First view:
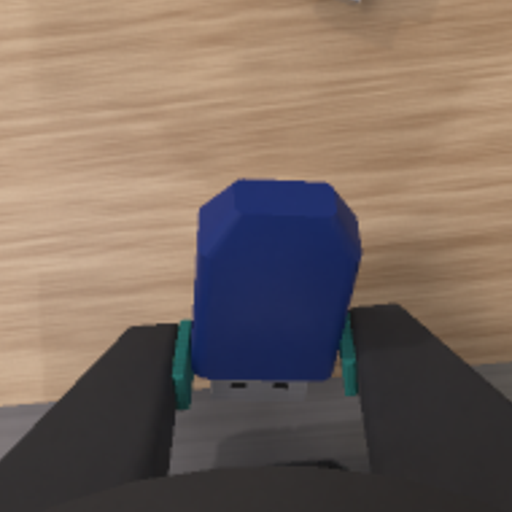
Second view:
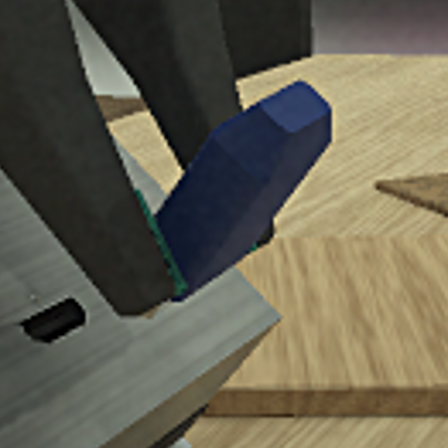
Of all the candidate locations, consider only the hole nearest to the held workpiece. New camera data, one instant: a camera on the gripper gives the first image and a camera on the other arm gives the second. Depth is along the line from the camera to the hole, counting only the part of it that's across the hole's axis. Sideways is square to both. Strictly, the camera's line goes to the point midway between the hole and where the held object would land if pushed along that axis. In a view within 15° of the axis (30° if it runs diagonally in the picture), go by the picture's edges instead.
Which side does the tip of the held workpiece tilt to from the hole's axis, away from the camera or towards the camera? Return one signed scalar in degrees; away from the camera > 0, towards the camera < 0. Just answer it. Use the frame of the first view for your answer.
1
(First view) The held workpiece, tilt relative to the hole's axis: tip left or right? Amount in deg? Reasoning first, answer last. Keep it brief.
Tip at (256, 389)
30 mm back along its center line: (276, 255)
If it were straight, that would be at (234, 254)
The difference has a component of 41.3 px right
At about 7.82 px/mm, that's 41.3 / 7.82 = 5.3 mm
Its back end leans asin(5.3 / 30) = 10° that way, so its tip points left
Answer: 10° left
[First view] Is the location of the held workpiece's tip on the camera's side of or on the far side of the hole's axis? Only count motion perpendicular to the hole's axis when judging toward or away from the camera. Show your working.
The first view: tip at (256, 389), hole at (300, 476)
The second view: tip at (159, 294), hole at (56, 321)
Let g be the gap along the axis, d the offset away from the first view's camera, and s the offset to the right in the first view
s ≈ -4.8 mm
In the first view it looks 13.5 mm out along the axis: 0.5 g + 0.87 d + 0.03 s = 13.5
In the second view it looks 12.3 mm out along the axis: 0.82 g - 0.1 d - 0.56 s = 12.3
Solving: g = 12.7 mm, d = 8.4 mm
Answer: far side
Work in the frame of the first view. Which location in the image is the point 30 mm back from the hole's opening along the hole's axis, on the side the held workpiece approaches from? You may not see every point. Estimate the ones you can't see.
(287, 360)
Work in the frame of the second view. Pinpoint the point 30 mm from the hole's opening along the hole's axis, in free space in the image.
(170, 179)
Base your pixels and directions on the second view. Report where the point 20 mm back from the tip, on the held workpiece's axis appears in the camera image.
(224, 205)
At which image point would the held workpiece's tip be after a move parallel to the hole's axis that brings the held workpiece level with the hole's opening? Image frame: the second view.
(111, 352)
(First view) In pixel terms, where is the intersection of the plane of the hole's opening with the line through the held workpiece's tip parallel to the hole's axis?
(264, 434)
